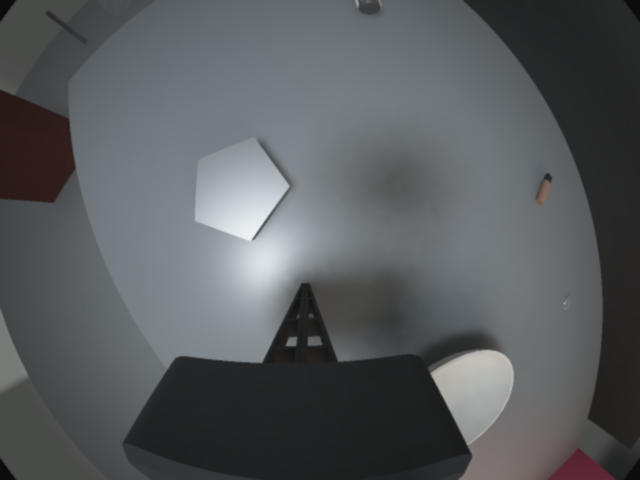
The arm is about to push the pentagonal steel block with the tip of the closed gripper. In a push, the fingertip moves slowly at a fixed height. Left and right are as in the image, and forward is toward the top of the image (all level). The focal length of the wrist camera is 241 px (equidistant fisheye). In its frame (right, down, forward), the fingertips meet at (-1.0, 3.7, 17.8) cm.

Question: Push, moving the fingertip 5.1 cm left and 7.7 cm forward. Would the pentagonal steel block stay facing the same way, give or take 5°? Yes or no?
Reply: Yes

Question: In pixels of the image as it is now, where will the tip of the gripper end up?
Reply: (239, 188)

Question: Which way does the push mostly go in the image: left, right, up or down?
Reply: up

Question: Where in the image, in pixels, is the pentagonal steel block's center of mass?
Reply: (237, 188)

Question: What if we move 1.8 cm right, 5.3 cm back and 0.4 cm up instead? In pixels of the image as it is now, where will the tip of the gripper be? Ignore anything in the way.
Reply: (330, 353)

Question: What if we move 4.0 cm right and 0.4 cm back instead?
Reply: (358, 293)
